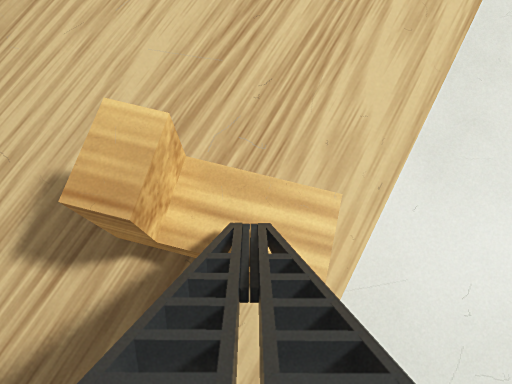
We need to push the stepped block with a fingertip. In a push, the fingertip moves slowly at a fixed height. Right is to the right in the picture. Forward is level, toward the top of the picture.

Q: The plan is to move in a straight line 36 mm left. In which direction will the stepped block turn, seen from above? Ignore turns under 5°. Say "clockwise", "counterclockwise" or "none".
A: clockwise

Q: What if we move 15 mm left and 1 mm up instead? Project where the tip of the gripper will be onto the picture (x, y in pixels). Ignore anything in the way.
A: (206, 227)

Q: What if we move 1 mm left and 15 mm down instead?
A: (246, 237)

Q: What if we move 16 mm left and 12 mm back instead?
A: (199, 266)
